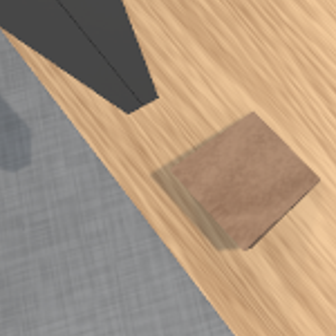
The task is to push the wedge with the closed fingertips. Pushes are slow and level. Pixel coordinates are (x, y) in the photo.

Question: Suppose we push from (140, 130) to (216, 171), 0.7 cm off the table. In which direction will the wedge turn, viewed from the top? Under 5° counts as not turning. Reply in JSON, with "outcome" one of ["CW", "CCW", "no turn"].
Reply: {"outcome": "no turn"}
